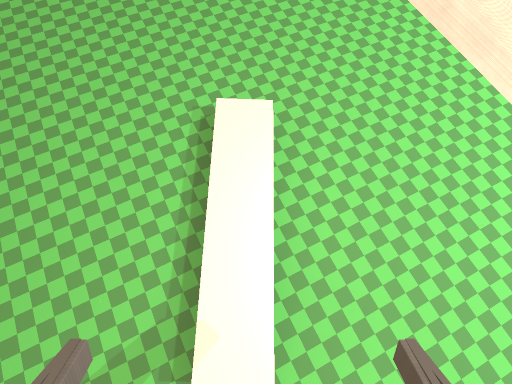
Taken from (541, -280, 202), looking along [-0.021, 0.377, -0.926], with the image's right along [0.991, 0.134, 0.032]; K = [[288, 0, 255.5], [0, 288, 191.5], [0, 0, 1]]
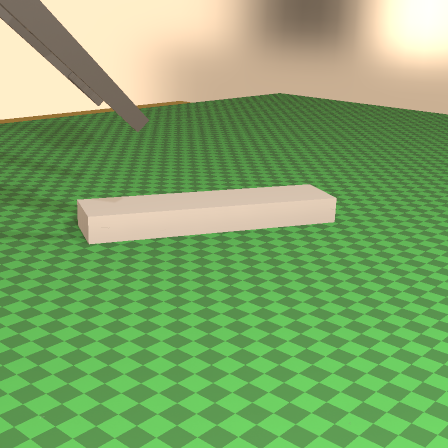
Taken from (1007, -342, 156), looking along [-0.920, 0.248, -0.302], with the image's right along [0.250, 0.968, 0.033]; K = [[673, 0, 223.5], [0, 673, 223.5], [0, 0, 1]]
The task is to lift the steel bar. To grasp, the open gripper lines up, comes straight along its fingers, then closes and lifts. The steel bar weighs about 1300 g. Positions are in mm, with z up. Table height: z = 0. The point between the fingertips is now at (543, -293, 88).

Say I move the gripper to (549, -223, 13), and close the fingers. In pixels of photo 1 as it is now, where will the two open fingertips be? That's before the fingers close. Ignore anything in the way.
(190, 220) and (346, 222)

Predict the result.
It's held firmly, and lifts cleanly.
